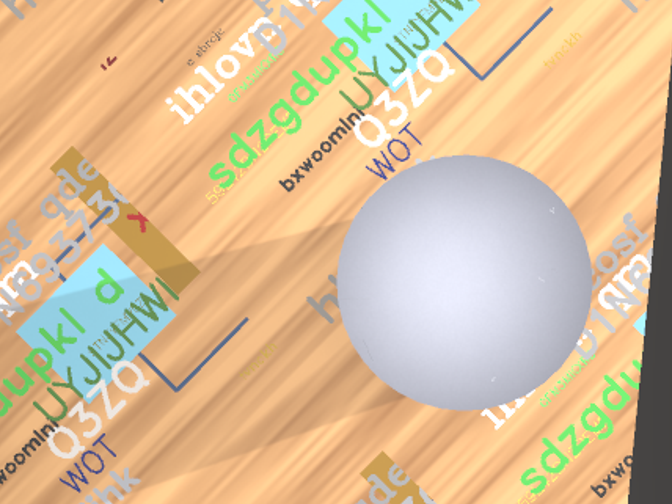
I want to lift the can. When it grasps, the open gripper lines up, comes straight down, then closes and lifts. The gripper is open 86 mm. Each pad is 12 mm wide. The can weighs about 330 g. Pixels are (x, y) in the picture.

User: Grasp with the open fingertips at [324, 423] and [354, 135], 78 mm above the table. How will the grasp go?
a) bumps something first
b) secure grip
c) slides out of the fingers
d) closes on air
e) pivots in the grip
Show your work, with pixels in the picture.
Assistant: Way in: clear.
The fingers overlap it by 44 mm from their tips.
They meet a corner or a slope.
That's too steep for friction to hold.
Answer: c
